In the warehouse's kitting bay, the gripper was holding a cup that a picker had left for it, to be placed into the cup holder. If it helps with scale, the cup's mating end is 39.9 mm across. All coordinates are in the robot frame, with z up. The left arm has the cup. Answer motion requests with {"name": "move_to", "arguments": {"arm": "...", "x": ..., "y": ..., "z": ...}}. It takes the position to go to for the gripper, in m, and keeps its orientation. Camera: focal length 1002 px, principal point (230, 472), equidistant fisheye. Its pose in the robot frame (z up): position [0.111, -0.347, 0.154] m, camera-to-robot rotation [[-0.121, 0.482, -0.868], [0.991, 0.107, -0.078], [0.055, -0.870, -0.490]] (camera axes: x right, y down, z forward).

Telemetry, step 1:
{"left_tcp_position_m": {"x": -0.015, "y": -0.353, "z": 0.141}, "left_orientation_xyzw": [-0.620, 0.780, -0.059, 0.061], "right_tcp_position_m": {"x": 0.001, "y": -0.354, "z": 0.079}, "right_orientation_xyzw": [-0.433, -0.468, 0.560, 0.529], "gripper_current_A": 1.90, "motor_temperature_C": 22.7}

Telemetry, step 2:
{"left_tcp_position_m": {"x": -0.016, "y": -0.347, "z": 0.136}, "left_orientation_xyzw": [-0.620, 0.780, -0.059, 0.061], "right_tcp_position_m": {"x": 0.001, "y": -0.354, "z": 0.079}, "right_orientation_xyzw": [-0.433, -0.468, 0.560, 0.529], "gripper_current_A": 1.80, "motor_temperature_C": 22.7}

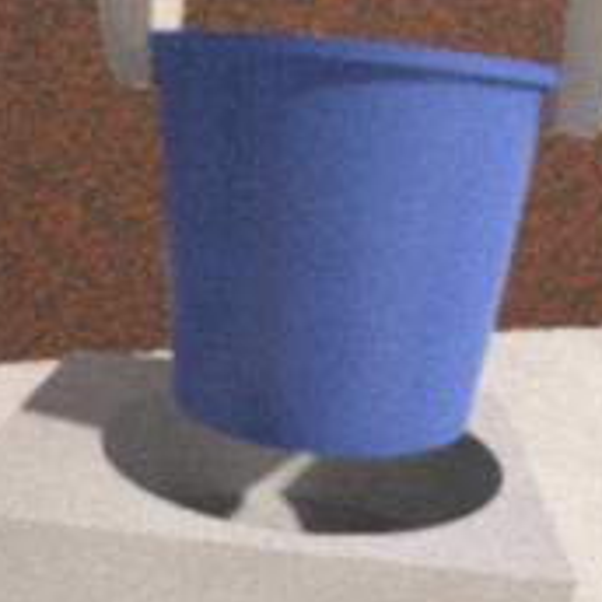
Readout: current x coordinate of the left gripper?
-0.016

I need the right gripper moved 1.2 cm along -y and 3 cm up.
{"name": "move_to", "arguments": {"arm": "right", "x": 0.001, "y": -0.366, "z": 0.109}}
